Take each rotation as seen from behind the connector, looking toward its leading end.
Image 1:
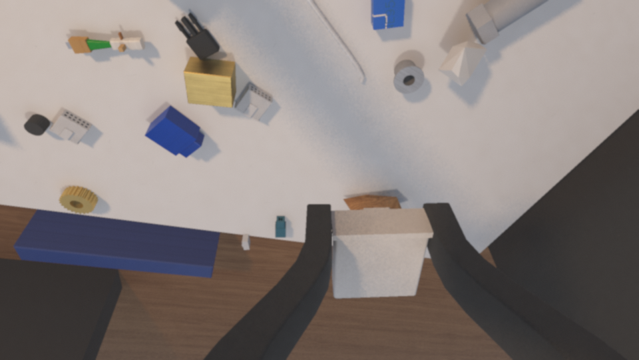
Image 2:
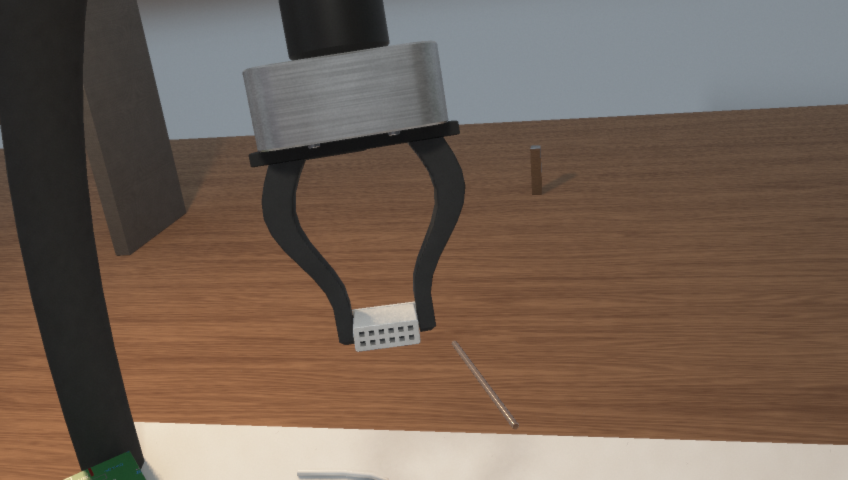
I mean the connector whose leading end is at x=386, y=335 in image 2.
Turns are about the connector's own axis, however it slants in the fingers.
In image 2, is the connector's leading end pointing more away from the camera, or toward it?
Toward
